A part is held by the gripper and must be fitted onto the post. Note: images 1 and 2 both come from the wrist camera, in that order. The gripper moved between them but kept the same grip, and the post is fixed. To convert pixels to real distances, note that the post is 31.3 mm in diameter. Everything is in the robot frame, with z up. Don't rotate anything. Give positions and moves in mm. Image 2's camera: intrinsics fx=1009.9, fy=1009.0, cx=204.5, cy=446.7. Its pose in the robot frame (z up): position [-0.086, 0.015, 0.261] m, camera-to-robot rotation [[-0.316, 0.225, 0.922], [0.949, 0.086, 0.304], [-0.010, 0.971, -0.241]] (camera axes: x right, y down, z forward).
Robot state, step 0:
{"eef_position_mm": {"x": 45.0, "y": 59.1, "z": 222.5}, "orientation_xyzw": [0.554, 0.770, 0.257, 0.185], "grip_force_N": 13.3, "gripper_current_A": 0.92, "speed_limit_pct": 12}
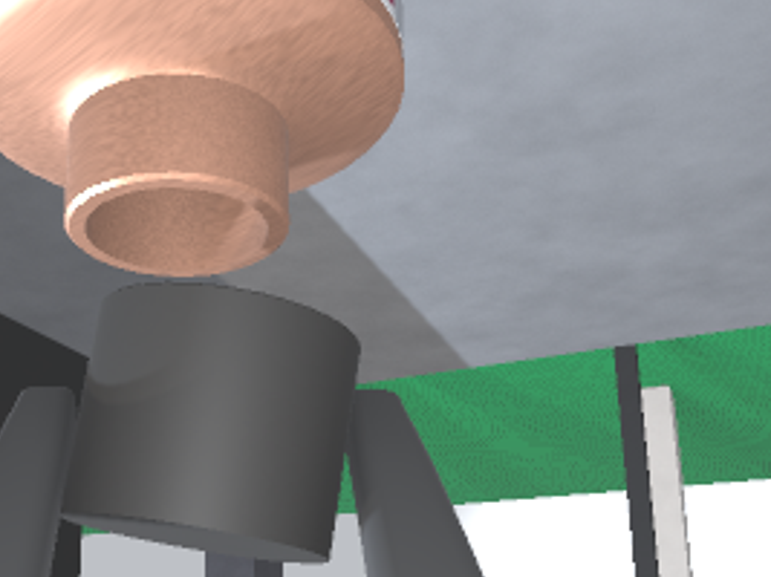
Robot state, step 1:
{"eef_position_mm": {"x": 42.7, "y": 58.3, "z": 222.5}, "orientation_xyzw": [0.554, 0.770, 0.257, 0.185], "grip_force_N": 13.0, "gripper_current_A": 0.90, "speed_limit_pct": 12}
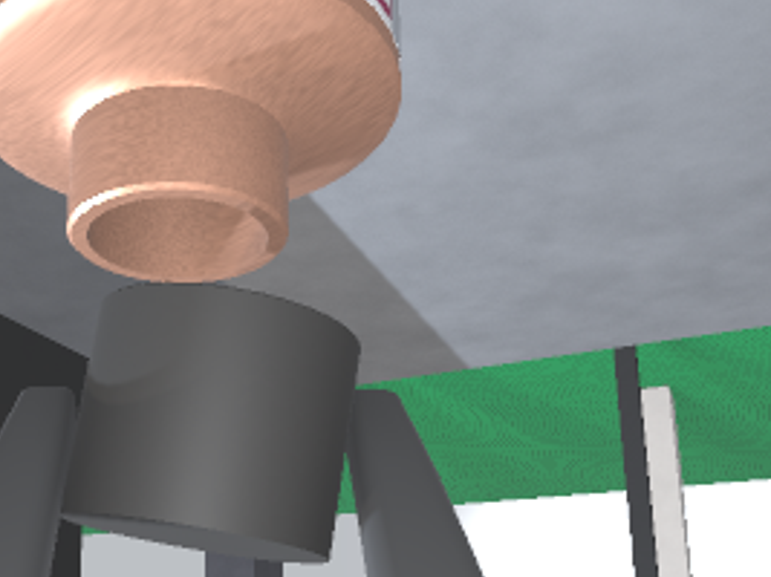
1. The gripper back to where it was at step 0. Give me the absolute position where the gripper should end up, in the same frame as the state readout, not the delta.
{"x": 45.0, "y": 59.1, "z": 222.5}

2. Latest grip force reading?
13.0 N
